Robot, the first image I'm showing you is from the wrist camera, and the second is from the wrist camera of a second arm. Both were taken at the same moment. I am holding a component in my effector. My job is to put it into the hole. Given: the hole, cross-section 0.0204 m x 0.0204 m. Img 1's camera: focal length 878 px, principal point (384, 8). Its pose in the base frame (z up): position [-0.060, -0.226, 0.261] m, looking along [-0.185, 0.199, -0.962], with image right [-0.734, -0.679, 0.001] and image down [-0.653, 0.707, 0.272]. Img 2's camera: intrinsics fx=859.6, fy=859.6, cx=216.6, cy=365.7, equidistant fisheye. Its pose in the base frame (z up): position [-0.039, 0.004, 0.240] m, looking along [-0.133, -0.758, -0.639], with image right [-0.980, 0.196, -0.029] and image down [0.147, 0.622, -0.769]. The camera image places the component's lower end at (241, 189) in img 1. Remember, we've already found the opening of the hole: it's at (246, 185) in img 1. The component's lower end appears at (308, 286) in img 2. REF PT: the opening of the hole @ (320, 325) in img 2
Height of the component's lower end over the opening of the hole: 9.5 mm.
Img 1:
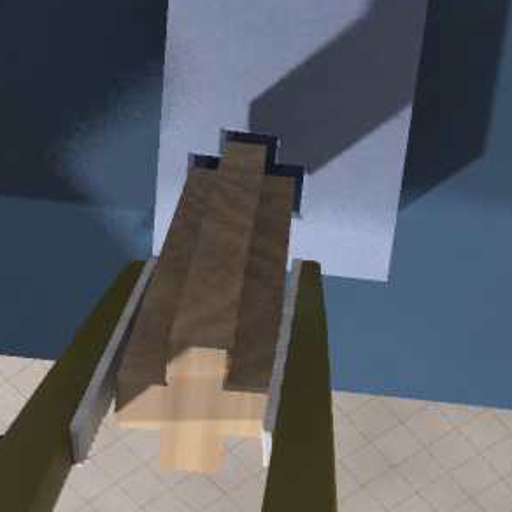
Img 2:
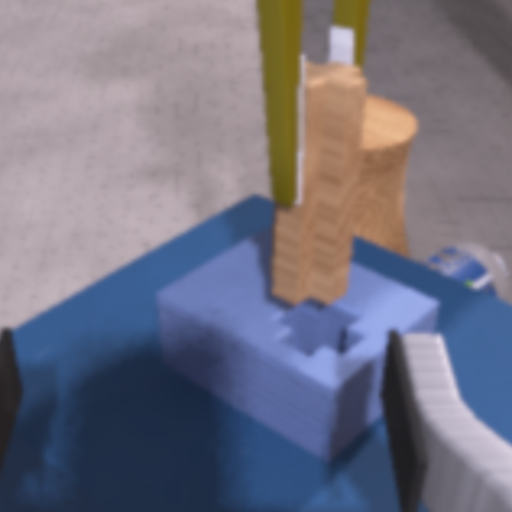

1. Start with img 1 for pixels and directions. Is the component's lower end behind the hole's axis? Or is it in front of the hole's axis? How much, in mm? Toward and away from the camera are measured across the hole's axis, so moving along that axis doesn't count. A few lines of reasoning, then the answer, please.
Img 1: tip at (241, 189), hole at (246, 185)
Img 2: tip at (308, 286), hole at (320, 325)
Let g be the gap along the axis, d the offset away from img 1's camera, and s the offset to the right in img 1
s ≈ -0.7 mm
In img 1 it looks 0.8 mm out along the axis: 0.48 g + 0.88 d = 0.8
In img 2 it looks 9.2 mm out along the axis: 0.8 g - 0.44 d + 0.41 s = 9.2
Solving: g = 9.5 mm, d = -4.3 mm
So: In front, 4.3 mm

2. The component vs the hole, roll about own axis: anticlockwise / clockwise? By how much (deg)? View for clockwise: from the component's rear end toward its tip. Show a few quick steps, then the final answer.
Across its tip, its midline runs from (191, 184) to (290, 194)
Matched to the hole, that would run from (191, 185) to (290, 193)
So it's rolled about 1° clockwise
So: Clockwise, 1 degree

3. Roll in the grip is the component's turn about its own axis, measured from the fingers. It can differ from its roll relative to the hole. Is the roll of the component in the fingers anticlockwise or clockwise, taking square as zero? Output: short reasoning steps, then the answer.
Across its tip, its midline runs from (191, 184) to (290, 194)
Square in the fingers, that would run from (191, 190) to (290, 188)
So it's rolled about 8° clockwise
So: Clockwise

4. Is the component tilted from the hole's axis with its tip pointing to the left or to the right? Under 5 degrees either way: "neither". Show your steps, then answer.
Tip at (241, 189)
50 mm back along its center line: (197, 390)
If it were straight, that would be at (175, 388)
The difference has a component of 21.8 px to the right
At about 8.53 px/mm, that's 21.8 / 8.53 = 2.6 mm
Its rear end leans asin(2.6 / 50) = 3° that way, so its tip points to the left
So: neither
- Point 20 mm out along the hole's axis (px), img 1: (228, 243)
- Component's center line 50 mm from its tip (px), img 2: (322, 86)
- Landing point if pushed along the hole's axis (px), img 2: (306, 318)
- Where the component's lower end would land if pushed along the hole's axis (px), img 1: (249, 165)

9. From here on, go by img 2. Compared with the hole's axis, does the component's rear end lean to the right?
Yes

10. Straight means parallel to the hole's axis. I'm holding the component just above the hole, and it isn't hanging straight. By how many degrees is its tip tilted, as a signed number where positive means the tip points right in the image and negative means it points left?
-2°
